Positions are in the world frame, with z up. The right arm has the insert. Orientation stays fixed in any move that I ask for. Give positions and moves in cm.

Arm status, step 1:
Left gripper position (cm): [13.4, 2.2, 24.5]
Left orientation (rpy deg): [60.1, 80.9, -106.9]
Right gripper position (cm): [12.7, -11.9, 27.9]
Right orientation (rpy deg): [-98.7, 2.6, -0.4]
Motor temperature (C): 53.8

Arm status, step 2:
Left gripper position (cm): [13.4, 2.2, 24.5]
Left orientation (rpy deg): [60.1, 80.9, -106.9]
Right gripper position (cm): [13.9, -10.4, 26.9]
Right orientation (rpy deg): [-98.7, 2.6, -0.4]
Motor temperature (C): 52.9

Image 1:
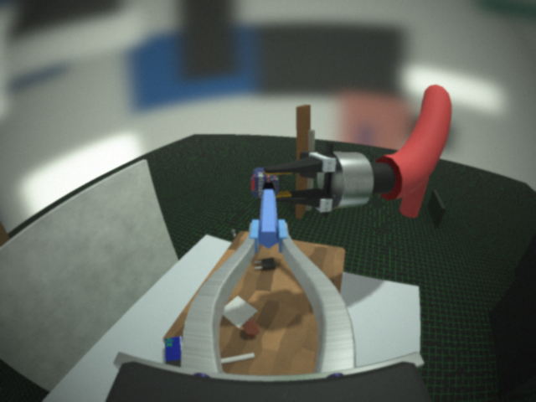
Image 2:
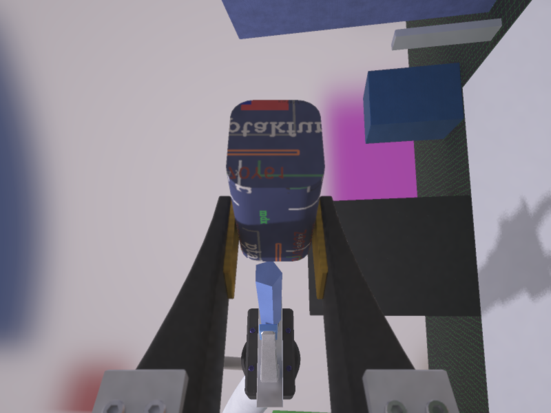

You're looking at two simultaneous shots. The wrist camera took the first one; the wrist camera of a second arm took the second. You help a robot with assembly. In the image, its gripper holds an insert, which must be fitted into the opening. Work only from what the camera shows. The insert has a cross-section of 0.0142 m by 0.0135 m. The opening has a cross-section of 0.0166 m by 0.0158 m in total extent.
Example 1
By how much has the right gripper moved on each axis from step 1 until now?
[1.2, 1.5, -1.0]
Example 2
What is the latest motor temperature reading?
52.9 C
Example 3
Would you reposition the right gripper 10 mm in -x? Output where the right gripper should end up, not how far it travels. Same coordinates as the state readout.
[12.9, -10.4, 26.9]
